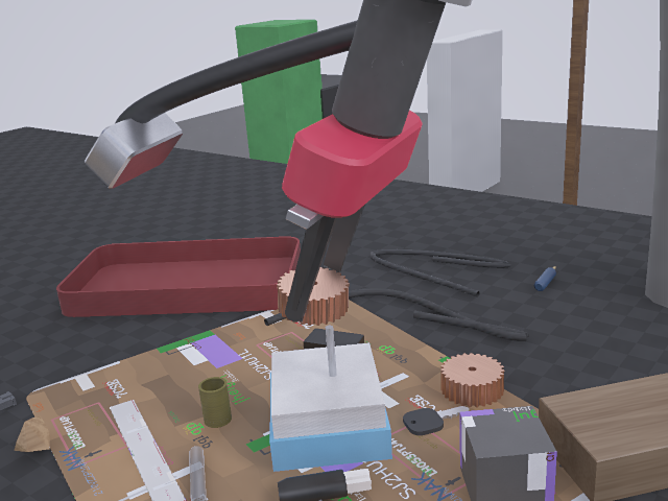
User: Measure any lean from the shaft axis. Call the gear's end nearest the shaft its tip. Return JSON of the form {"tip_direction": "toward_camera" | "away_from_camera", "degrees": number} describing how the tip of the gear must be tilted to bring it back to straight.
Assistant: {"tip_direction": "toward_camera", "degrees": 4}
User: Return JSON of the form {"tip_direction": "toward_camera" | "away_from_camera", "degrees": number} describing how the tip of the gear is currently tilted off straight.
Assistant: {"tip_direction": "away_from_camera", "degrees": 4}
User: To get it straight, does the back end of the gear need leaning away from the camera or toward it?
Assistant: Away from the camera
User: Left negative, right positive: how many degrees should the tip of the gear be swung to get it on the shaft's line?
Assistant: 4°
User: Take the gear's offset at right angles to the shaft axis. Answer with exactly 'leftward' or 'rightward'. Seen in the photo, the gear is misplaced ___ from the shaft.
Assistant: leftward
